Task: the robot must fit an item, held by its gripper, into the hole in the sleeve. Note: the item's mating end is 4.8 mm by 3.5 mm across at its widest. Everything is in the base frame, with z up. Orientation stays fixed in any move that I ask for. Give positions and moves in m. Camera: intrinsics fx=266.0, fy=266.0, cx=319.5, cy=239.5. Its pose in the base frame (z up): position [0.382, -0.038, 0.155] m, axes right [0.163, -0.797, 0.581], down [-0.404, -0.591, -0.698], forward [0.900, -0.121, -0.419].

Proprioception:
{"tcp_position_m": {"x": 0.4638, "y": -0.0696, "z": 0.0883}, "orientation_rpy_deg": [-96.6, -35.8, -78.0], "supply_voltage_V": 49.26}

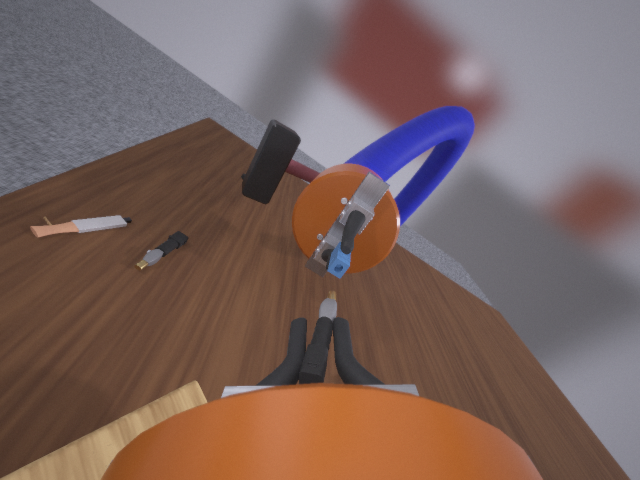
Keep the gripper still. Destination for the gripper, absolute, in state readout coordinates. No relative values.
{"x": 0.4638, "y": -0.0696, "z": 0.0883}

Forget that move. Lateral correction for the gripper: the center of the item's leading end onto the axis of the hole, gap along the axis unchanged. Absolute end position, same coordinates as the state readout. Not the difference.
{"x": 0.4639, "y": -0.0693, "z": 0.0908}

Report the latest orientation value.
[-96.6, -35.8, -78.0]
